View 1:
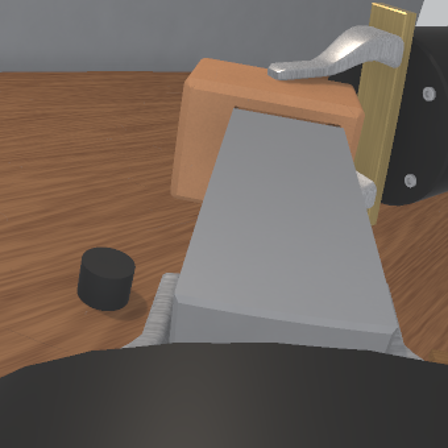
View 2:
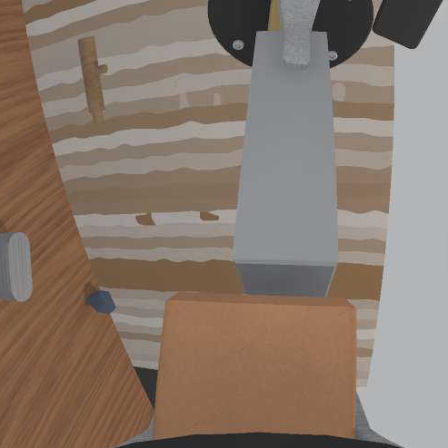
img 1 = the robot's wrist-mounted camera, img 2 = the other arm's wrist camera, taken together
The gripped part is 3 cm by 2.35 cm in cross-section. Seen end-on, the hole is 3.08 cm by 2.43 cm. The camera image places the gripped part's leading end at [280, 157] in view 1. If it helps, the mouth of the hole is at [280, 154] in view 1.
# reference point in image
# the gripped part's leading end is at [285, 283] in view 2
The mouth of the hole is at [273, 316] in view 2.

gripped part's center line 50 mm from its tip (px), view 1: [277, 253]
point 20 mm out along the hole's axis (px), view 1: [278, 183]
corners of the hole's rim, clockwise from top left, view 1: [234, 105], [340, 125], [323, 200], [221, 183]
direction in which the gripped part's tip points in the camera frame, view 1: [0.00, -0.31, 0.95]
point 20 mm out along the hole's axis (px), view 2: [277, 242]
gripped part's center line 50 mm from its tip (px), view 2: [290, 130]
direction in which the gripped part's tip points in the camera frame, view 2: [-0.05, 0.94, -0.32]
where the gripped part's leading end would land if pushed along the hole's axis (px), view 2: [284, 317]
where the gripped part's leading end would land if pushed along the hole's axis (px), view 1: [281, 146]
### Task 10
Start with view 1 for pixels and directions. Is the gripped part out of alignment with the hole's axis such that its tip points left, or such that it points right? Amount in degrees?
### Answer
0 degrees
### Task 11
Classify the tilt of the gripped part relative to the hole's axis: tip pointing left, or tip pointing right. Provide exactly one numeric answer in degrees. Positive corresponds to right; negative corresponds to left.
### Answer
0
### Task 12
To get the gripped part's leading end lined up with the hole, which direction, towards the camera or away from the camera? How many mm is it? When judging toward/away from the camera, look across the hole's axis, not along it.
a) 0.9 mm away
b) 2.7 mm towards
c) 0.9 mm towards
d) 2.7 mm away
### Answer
d
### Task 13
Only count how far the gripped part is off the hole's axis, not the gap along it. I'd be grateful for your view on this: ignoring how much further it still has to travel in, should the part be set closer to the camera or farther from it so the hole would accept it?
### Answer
farther
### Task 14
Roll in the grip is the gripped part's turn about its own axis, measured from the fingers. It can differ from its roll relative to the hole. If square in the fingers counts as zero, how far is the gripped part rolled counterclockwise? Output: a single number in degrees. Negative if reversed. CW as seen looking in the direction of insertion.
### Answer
-8
